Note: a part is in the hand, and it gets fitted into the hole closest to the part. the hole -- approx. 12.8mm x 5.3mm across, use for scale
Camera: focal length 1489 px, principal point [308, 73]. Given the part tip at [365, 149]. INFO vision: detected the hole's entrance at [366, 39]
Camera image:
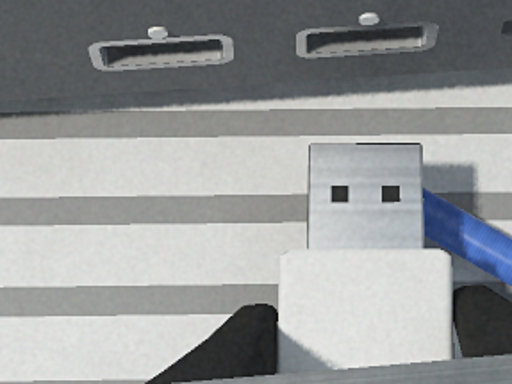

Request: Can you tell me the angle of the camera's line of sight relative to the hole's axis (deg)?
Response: 66
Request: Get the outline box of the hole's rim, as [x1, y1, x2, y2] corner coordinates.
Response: [305, 25, 428, 53]
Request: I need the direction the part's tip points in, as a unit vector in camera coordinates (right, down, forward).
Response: [0.01, -0.92, 0.39]
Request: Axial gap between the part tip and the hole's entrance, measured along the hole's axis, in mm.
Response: 10 mm
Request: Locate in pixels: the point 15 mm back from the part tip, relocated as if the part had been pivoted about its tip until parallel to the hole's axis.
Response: [378, 286]
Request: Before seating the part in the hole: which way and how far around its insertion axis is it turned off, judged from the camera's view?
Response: counterclockwise 4°
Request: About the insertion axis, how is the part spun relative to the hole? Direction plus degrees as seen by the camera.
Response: CCW 4°
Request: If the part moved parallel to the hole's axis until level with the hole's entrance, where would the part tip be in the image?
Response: [357, 65]
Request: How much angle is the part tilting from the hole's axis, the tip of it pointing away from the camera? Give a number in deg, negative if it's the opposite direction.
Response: 0
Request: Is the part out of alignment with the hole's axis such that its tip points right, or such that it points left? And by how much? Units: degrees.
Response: 5° right
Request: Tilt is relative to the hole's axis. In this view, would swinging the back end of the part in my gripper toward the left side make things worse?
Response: Yes
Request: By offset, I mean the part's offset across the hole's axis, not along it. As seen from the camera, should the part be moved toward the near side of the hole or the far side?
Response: near
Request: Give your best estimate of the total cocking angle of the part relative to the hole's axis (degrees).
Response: 5
